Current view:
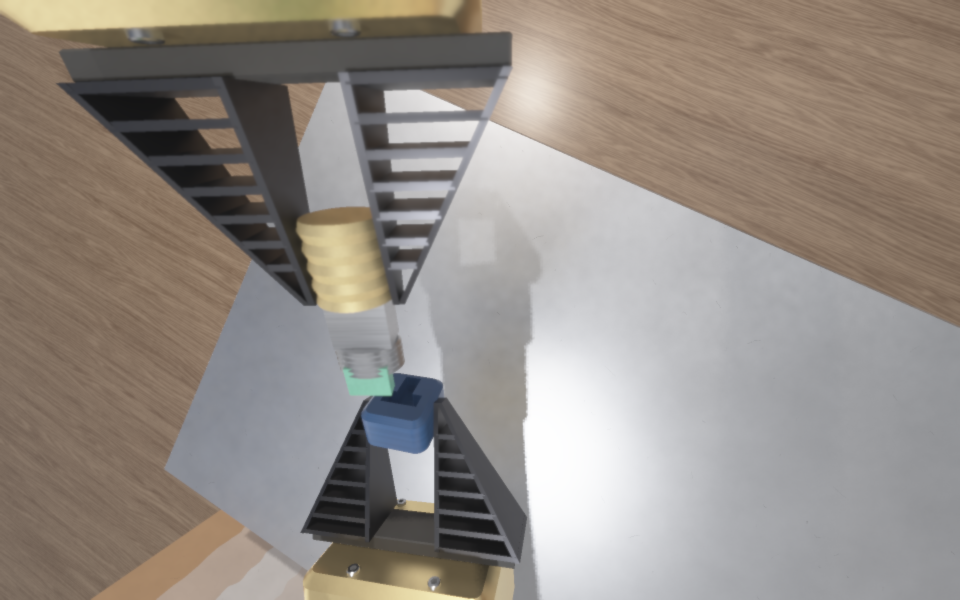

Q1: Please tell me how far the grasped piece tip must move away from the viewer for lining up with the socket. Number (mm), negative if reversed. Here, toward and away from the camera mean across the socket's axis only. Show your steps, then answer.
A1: Tip at [376, 381], socket at [406, 390]
Gap along the axis ≈ 21.0 mm
Pushed straight in, it lands at [386, 424]
Its miss has a component of 28.2 px toward the viewer
Scale that way ≈ 1.76 px/mm
Offset = 28.2 / 1.76 = 16.0 mm
So: 16.0
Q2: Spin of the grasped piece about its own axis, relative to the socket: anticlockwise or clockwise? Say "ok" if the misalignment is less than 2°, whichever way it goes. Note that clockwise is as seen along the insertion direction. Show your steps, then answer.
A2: Across its tip, its midline runs from [358, 382] to [395, 381]
Matched to the socket, that would run from [359, 379] to [394, 384]
So it's rolled about 13° anticlockwise
So: anticlockwise
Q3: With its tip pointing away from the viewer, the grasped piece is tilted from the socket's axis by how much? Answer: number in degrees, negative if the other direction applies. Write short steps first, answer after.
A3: If it were straight, the grasped piece would be seen about 51° from end-on
It's seen about 51° from end-on
Its tail end leans 51 - 51 = 0°
So: 0
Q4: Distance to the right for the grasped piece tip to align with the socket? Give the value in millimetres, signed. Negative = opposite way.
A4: 10.0
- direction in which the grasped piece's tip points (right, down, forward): [0.03, 0.88, 0.47]
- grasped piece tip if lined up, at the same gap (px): [399, 350]
